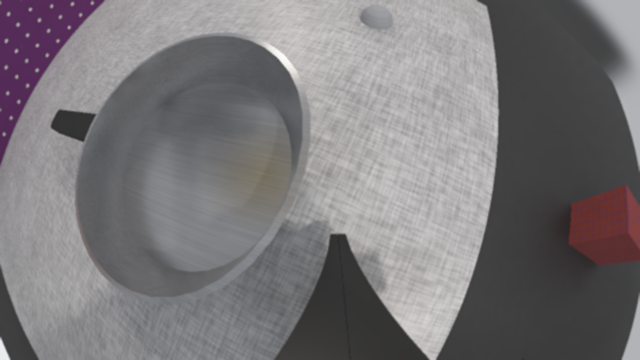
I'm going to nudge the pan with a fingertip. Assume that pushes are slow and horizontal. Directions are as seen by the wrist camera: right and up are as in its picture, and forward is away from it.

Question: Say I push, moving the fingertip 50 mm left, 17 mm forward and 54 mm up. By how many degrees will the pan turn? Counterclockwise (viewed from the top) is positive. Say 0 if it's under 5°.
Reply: 9
